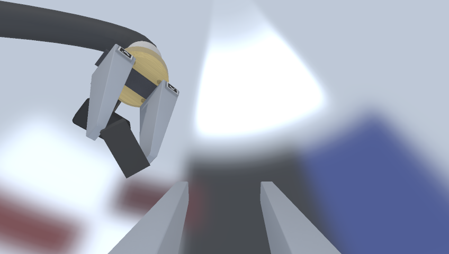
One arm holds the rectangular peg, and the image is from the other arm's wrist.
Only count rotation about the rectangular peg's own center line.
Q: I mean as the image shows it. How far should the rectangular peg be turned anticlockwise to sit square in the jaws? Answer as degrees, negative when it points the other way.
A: 30
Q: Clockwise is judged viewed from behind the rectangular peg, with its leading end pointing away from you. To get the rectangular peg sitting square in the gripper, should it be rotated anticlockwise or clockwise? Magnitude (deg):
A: 30° clockwise
